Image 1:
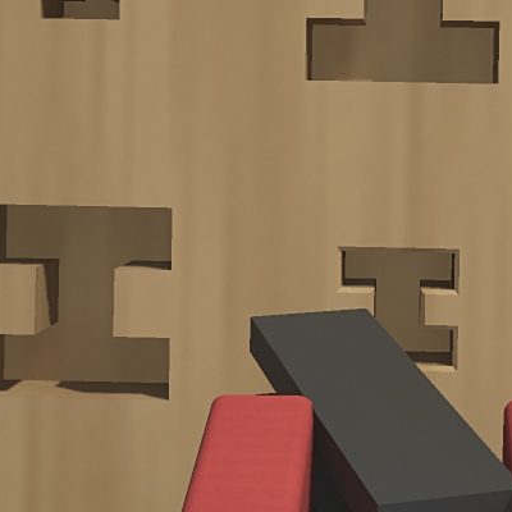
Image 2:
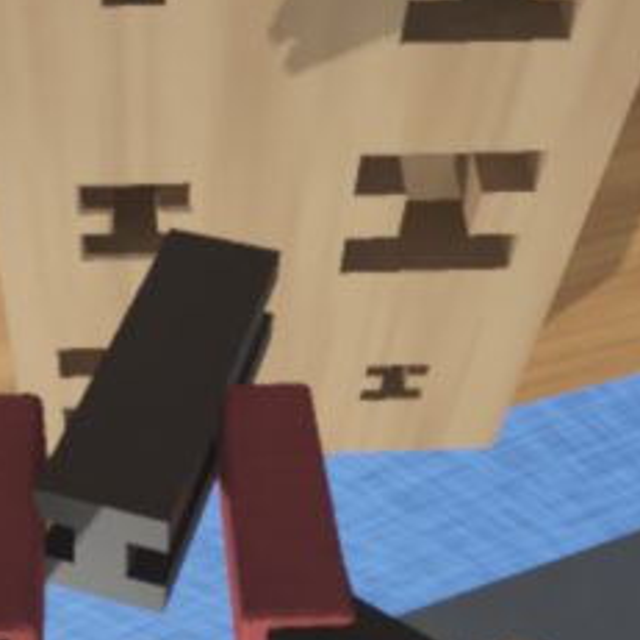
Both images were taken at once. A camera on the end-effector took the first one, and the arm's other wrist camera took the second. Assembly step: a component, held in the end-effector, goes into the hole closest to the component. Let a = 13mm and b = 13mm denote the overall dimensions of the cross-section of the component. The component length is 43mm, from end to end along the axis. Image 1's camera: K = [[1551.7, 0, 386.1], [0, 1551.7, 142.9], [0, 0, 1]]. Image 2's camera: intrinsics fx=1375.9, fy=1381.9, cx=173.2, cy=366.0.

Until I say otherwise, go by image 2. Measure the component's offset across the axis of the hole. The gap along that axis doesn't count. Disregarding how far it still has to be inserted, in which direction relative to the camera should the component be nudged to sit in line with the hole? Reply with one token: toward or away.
away
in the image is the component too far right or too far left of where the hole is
too far right
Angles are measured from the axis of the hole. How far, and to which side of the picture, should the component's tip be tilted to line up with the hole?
18.9° to the left
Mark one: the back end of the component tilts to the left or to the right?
left
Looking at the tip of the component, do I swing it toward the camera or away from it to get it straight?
Toward
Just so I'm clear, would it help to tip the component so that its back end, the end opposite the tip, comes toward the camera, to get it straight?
No
